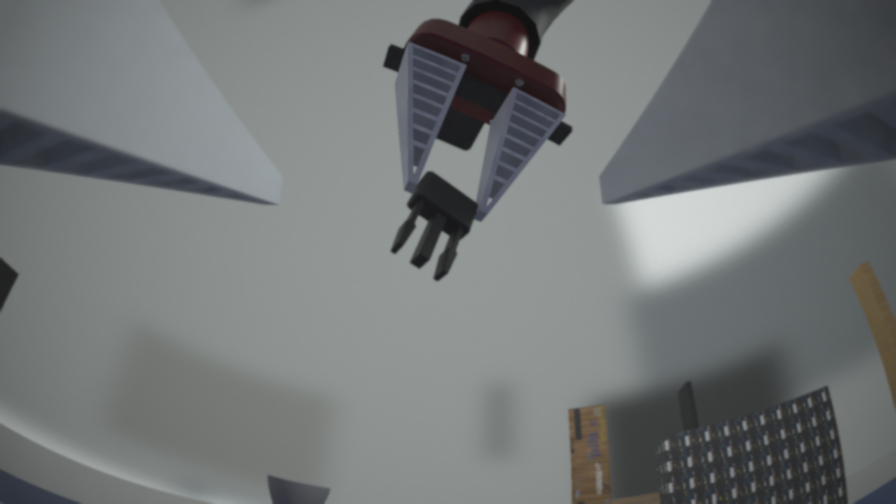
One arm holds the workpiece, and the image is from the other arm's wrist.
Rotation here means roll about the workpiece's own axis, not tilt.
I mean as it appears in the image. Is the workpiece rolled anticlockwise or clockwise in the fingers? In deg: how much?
11° clockwise

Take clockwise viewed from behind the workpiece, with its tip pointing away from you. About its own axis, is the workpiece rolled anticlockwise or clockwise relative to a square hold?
Anticlockwise

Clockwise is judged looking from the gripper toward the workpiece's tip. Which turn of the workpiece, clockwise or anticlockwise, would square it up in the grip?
Clockwise

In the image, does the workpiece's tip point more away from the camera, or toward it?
Toward

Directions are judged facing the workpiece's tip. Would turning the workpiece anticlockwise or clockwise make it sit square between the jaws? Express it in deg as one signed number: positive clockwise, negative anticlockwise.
-11
